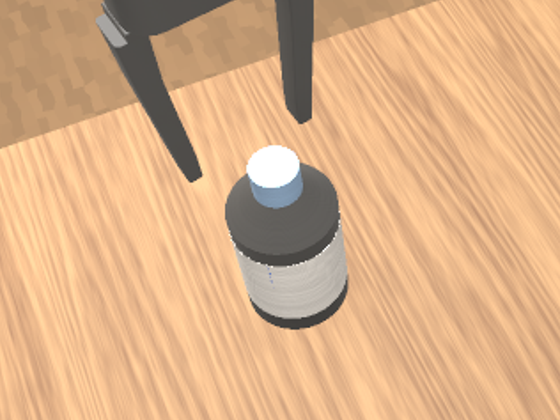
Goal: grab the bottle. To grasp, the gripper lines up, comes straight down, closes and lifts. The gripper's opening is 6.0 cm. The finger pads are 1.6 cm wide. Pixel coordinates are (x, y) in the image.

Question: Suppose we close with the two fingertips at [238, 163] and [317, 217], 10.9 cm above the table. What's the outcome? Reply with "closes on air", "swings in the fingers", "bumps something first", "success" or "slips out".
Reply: success
